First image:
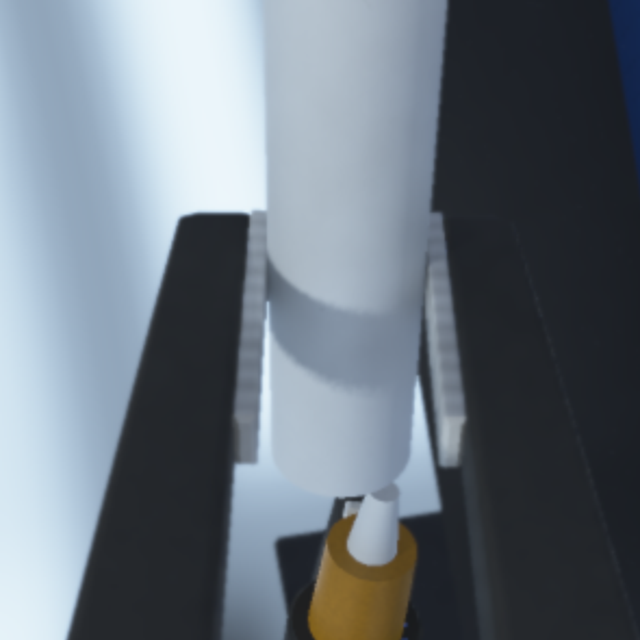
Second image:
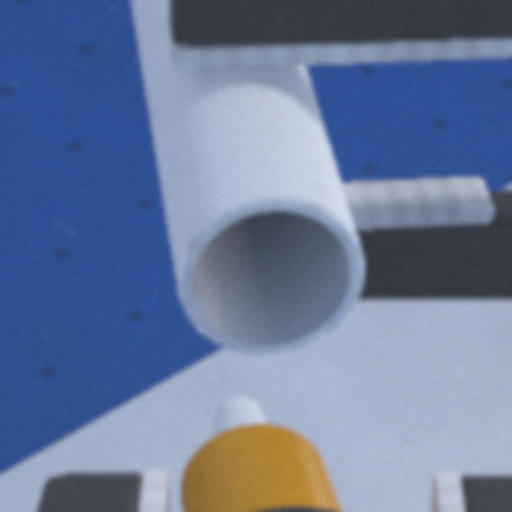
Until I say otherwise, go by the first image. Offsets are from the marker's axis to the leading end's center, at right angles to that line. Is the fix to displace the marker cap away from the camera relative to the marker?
Yes
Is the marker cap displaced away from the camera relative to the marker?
No
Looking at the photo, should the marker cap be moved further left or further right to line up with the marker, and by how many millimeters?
Further right, 5.7 mm
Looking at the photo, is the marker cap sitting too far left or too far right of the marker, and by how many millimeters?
Too far left, 5.7 mm
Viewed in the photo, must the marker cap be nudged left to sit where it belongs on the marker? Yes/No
No
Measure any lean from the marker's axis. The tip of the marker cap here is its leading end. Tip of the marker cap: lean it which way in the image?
Left
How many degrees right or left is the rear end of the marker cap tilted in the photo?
6° left.
